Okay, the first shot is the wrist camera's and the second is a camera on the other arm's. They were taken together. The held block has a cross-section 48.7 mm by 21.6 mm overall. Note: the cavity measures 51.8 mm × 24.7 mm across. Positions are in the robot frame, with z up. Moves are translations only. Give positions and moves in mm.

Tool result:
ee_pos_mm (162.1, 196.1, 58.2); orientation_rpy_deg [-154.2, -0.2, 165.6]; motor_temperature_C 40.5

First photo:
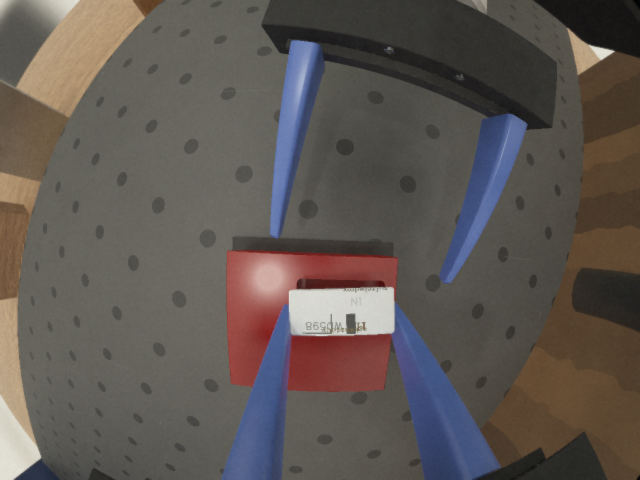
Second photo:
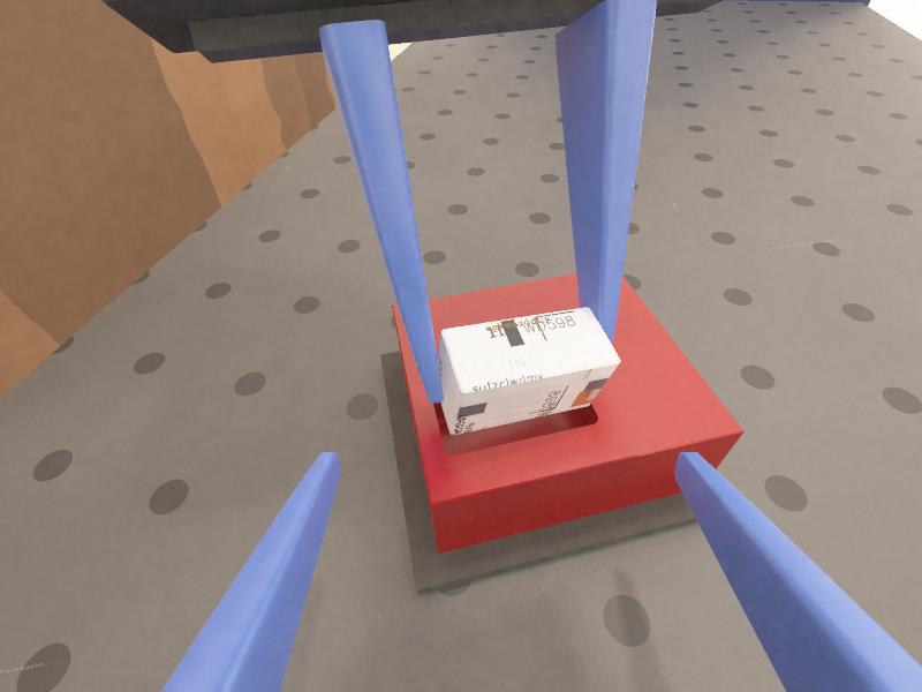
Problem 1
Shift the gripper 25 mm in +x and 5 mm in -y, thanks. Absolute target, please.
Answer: (187.1, 191.1, 58.2)
